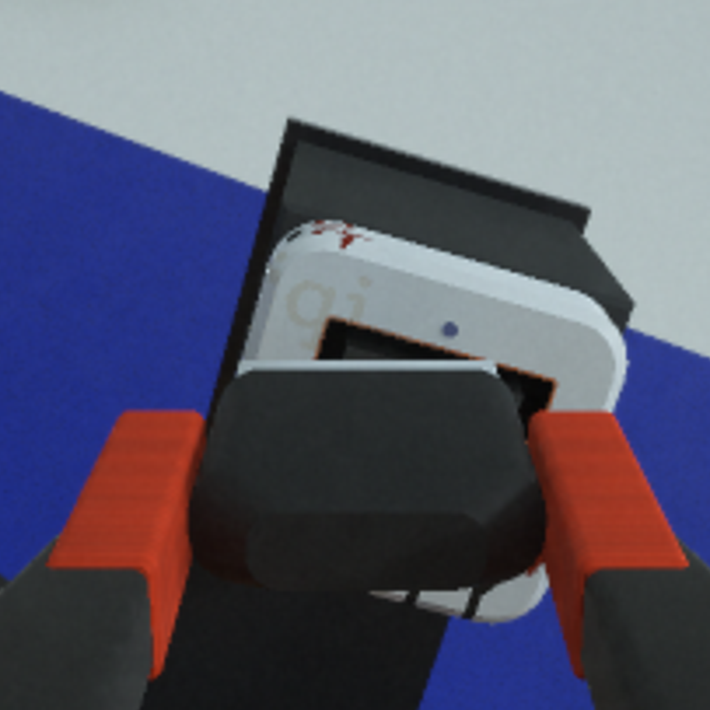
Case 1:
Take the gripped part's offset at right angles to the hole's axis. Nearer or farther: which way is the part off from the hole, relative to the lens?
Nearer

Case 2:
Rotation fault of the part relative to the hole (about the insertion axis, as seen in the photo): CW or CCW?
CCW

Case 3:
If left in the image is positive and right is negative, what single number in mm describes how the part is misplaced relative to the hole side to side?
+8 mm

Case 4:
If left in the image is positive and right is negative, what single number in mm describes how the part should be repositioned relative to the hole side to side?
-8 mm
